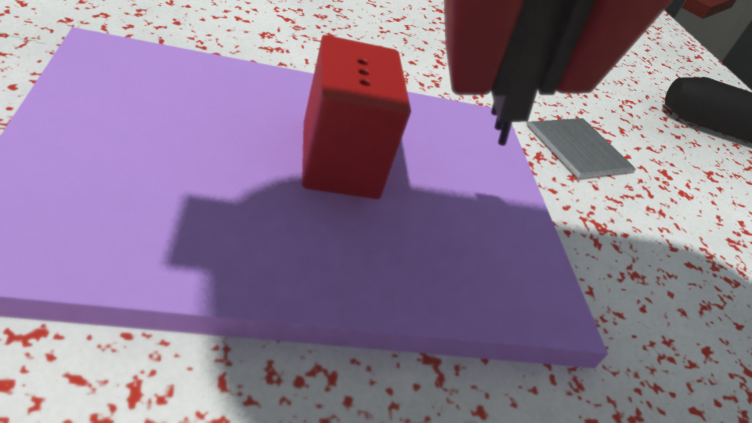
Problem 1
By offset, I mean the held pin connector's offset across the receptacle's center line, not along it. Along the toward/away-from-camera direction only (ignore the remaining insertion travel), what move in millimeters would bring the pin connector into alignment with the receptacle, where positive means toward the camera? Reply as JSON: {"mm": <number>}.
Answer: {"mm": -4}

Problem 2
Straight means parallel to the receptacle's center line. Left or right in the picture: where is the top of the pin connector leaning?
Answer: Left

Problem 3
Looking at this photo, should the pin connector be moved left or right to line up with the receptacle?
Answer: It should be moved left.

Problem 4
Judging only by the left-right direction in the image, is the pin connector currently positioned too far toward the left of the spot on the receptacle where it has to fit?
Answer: No

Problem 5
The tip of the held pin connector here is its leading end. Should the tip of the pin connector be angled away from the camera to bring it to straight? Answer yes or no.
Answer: no

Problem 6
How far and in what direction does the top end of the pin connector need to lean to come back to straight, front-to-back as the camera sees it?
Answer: 14° away from the camera

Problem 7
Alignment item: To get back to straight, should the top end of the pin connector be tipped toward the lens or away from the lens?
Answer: The top end should be tipped 14° away from the lens.
